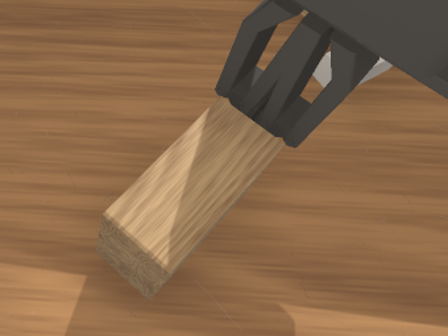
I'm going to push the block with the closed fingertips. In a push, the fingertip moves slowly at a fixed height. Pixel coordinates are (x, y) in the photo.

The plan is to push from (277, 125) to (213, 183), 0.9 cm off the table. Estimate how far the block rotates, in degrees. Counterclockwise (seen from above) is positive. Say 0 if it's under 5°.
0
